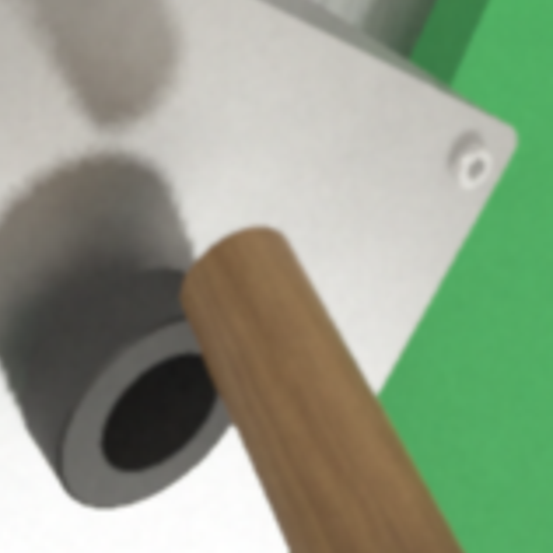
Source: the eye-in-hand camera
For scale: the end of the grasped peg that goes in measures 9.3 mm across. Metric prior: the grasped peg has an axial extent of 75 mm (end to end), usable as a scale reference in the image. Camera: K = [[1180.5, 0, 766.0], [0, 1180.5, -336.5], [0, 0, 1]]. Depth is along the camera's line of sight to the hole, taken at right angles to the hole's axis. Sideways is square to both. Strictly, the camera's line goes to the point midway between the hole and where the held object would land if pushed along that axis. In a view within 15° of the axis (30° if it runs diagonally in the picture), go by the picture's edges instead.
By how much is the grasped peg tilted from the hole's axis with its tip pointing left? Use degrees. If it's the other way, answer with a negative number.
-10
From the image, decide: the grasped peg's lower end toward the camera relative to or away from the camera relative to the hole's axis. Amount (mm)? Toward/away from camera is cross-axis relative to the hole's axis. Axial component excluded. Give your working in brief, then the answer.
Tip at [237, 274], hole at [162, 411]
Gap along the axis ≈ 2.1 mm
Pushed straight in, it lands at [227, 263]
Its miss has a component of 61.6 px toward the camera
Scale that way ≈ 8.54 px/mm
Offset = 61.6 / 8.54 = 7.2 mm
So: 7.2 mm toward
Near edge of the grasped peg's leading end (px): [212, 243]
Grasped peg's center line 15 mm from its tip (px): [297, 395]
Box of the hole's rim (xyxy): [100, 352, 220, 472]
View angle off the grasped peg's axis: 43 degrees
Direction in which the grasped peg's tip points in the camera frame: [-0.64, -0.25, 0.73]
